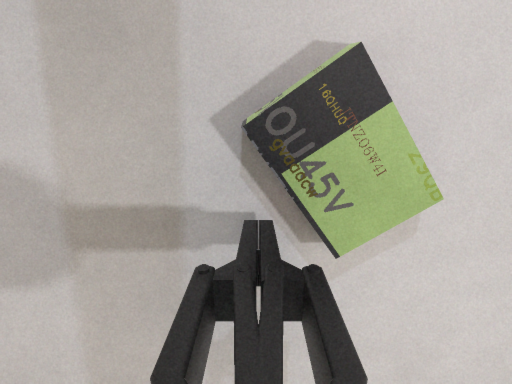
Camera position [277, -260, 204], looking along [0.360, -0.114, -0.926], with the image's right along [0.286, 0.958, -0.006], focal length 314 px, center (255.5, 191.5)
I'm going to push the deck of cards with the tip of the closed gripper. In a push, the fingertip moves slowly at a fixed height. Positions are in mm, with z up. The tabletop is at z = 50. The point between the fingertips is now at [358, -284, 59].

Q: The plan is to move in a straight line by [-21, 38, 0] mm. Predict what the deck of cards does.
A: It slides along with almost no turn.

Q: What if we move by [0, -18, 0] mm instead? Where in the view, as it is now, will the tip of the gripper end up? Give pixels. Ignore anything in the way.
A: [226, 244]

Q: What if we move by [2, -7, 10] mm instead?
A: [245, 253]
